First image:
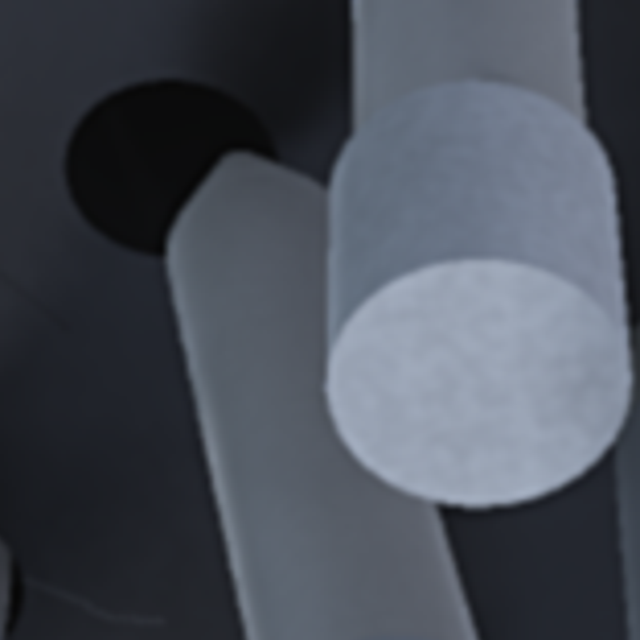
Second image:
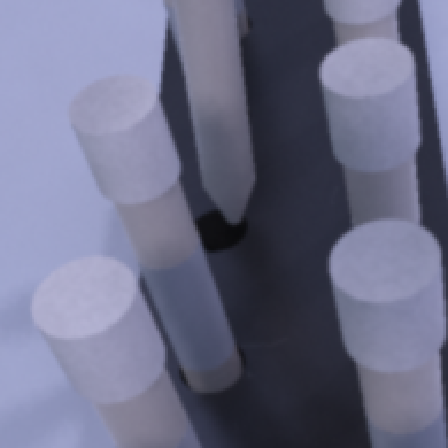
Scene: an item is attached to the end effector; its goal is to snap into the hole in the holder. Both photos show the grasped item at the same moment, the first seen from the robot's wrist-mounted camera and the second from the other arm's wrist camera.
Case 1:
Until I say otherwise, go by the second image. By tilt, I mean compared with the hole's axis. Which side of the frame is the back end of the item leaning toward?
Right
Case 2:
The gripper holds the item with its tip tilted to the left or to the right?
The tip is tilted to the left.
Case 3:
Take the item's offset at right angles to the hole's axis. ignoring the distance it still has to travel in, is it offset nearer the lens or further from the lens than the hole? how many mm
further from the lens, 1.0 mm
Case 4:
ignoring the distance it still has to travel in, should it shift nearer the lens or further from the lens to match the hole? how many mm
nearer the lens, 1.0 mm
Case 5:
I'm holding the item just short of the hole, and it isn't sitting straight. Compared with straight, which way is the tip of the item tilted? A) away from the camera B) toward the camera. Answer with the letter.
B
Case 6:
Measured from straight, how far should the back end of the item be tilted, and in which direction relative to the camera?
8°, toward the camera
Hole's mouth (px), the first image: (171, 169)
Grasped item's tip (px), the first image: (239, 172)
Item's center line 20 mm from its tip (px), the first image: (290, 368)
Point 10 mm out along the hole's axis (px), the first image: (162, 282)
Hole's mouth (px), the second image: (218, 230)
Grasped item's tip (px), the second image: (234, 219)
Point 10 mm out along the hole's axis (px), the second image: (205, 191)
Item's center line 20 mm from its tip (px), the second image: (221, 125)
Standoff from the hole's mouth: 0.4 mm
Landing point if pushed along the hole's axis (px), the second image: (234, 221)
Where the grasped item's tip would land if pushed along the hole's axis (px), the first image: (239, 167)
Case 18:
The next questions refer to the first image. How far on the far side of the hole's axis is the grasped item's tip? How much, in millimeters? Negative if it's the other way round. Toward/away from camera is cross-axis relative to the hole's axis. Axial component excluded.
-0.4
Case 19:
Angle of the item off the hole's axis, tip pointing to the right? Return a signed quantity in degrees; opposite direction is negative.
-8
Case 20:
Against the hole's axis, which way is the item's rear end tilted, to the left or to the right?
Right
